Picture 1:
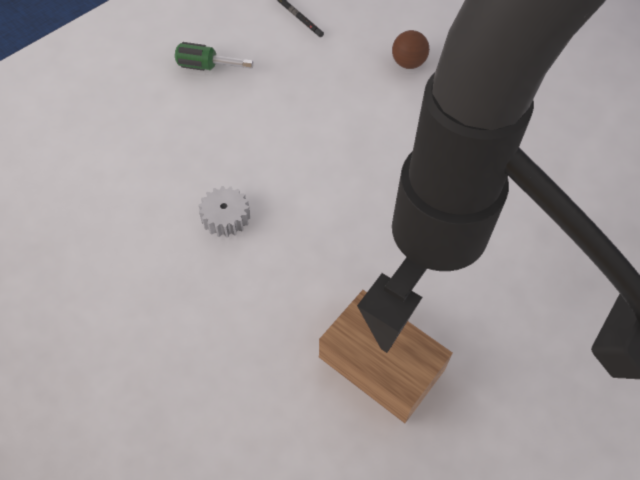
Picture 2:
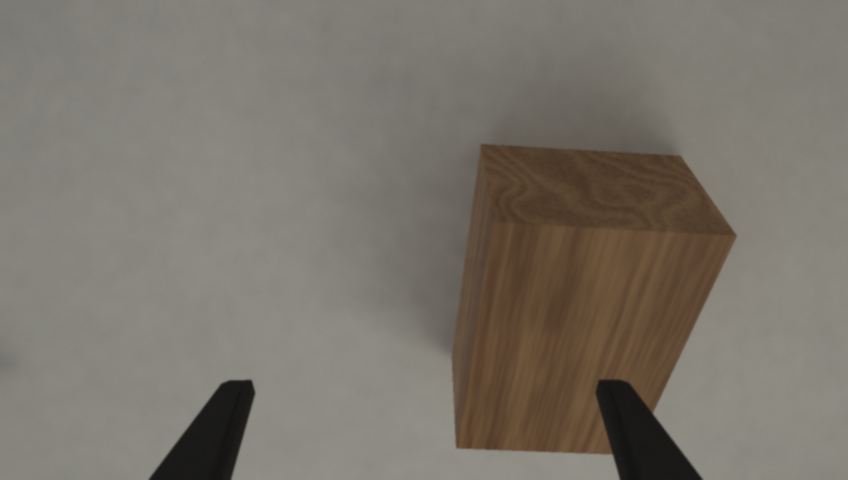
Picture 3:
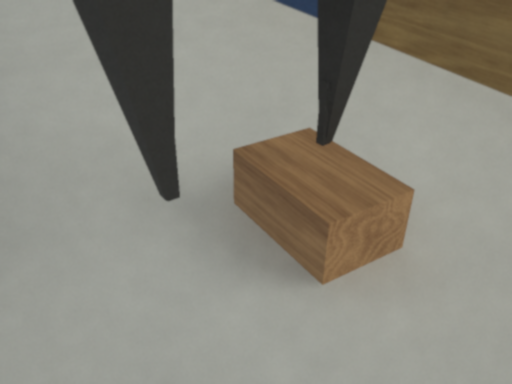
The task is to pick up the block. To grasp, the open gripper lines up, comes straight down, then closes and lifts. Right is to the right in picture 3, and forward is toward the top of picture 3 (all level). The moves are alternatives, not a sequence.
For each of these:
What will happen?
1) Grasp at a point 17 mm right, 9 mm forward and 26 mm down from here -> A finger hits the block on the way in.
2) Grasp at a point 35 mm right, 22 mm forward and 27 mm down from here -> It's held firmly, and lifts cleanly.
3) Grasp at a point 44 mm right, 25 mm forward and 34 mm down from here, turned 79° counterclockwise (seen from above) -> A finger hits the block on the way in.
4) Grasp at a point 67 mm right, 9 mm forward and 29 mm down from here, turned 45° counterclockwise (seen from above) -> It slips out as the fingers close.
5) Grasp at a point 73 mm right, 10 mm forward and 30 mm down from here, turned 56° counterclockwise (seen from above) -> It slips out as the fingers close.
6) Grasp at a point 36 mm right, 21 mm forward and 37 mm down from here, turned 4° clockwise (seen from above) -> It's held firmly, and lifts cleanly.
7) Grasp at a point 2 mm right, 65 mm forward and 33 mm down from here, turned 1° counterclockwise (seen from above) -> The fingers miss it, and close on air.
